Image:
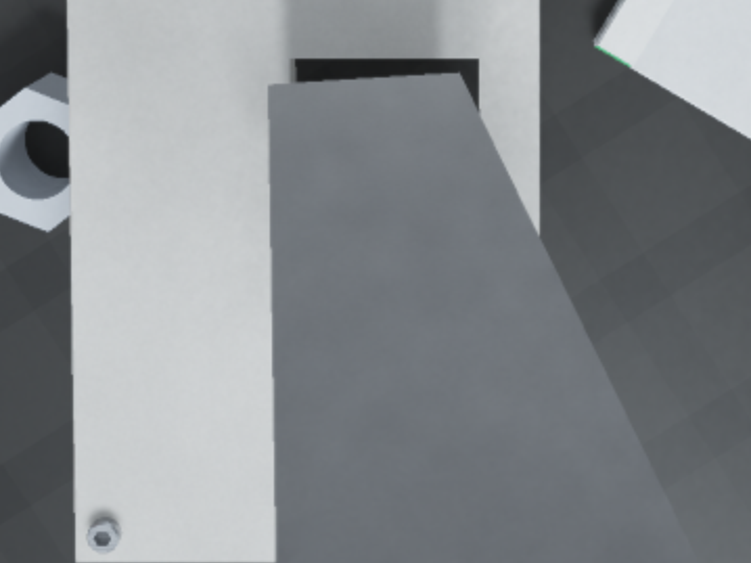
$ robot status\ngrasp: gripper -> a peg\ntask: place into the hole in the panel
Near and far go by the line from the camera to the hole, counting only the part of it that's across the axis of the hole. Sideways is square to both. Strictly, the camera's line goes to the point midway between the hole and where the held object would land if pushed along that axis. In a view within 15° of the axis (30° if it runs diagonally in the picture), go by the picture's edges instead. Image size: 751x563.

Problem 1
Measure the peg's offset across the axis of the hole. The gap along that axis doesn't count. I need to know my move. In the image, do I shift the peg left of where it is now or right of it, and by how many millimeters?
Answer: Right of it, 1.8 mm
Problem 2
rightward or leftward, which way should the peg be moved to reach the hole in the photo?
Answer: rightward
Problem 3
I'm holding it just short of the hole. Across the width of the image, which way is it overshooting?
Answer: To the left.
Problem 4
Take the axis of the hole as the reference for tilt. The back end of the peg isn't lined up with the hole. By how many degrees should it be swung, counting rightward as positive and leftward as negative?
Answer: -14°
